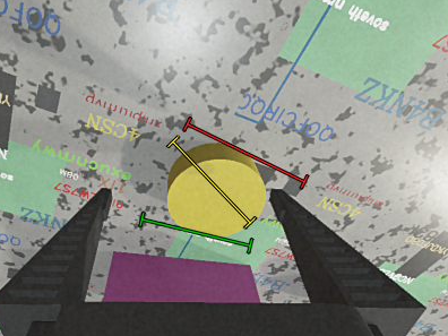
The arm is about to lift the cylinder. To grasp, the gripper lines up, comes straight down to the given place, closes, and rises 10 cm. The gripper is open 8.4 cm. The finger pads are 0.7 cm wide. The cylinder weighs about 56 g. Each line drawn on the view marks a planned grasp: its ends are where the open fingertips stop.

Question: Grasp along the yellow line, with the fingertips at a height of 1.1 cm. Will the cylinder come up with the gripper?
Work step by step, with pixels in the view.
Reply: Open fingertips: (173, 141) and (250, 222)
Way in: clear.
The fingers overlap it by 1.0 cm from their tips.
Width at the pads: 6.0 cm
Once gripped, the pads press on it head-on.
Weight: about 56 g
Center of mass: (214, 191), 0.4 cm horizontally from the middle of where it's gripped
The pads can hold that.
Answer: Yes
